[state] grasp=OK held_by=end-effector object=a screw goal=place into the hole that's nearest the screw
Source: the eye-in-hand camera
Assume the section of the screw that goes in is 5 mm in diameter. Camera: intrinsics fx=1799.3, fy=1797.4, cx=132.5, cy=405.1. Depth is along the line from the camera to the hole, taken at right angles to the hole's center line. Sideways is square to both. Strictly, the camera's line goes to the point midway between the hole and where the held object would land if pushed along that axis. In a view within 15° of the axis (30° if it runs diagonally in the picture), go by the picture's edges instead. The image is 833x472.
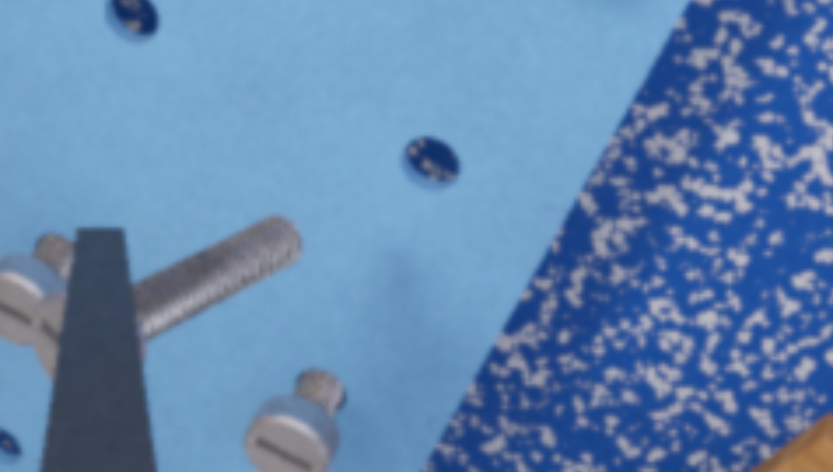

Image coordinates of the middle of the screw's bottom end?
[282, 239]
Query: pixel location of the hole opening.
[430, 164]
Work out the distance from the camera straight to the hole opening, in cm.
17.6 cm
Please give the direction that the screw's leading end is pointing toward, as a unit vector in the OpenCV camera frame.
[0.68, -0.38, 0.63]
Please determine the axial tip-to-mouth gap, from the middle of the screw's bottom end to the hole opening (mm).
17.3 mm
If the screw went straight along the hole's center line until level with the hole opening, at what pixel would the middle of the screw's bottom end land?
[345, 146]
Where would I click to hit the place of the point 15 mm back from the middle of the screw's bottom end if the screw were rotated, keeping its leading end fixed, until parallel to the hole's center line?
[220, 331]
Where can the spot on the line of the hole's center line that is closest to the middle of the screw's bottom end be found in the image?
[373, 260]
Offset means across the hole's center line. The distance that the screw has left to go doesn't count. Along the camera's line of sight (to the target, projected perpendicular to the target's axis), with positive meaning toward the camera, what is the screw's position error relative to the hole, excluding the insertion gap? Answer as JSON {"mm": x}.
{"mm": -3.4}
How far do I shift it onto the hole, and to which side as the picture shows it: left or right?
7.9 mm to the right
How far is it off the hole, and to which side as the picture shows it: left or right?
7.9 mm to the left
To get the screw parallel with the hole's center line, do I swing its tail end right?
yes
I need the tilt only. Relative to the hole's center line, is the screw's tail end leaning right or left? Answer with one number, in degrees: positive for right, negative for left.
-20
